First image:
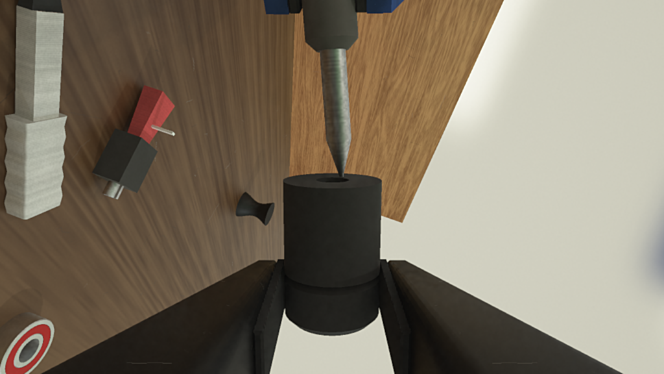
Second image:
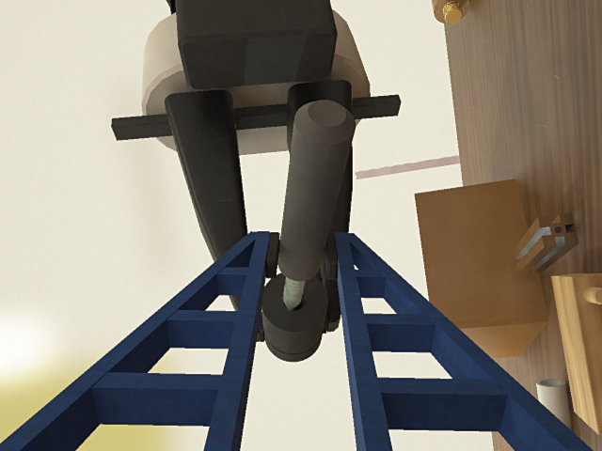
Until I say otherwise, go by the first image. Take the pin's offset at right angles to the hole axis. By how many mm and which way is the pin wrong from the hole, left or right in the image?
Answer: 1.8 mm right
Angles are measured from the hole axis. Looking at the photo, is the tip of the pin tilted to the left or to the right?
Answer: To the right.
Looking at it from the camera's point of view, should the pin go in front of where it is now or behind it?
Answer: front
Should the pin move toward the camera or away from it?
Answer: toward
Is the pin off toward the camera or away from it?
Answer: away
